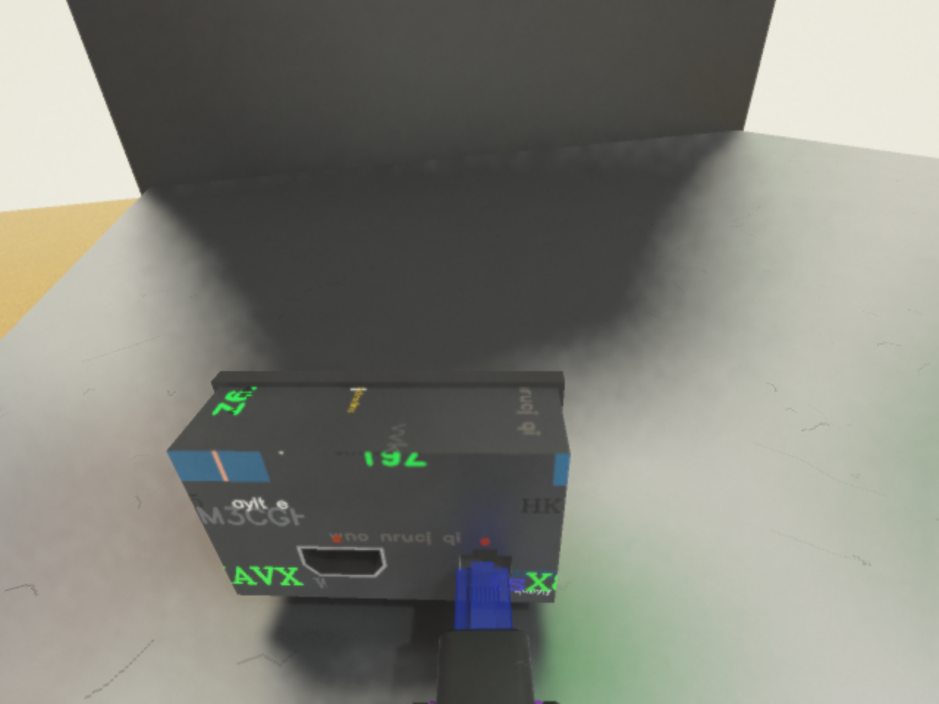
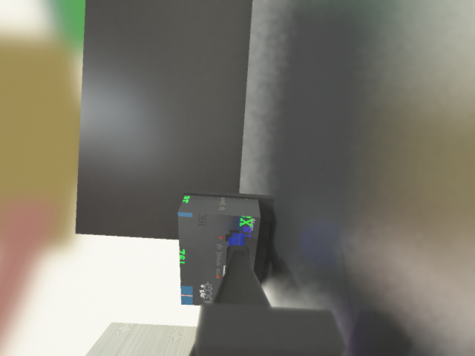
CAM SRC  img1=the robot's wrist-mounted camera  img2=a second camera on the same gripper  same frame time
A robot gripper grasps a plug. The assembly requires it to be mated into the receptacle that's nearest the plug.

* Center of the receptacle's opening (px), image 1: (485,565)
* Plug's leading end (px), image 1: (482,575)
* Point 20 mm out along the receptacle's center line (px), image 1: (483,658)
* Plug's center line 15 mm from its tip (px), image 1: (484,644)
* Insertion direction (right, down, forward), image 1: [0.04, -0.53, 0.85]
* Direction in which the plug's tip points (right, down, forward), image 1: [0.00, -0.53, 0.85]
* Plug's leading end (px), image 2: (237,240)
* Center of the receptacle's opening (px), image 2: (234,238)
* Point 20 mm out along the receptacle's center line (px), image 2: (234,261)
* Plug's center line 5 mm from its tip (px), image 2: (237,246)
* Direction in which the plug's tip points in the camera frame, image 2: [0.00, -0.38, 0.93]
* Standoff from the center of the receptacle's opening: 1.5 mm
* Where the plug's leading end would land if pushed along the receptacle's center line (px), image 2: (237,239)
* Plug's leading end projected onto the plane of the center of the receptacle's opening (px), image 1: (482,569)
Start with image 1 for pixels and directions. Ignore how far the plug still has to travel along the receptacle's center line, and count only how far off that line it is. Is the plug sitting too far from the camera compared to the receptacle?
Yes
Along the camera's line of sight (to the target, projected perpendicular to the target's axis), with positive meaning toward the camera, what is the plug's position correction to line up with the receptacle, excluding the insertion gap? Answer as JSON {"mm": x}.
{"mm": 1.9}
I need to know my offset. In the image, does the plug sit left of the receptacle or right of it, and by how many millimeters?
Left of it, 0.6 mm
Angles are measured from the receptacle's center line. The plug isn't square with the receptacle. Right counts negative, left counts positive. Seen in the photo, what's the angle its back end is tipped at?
-2.3°
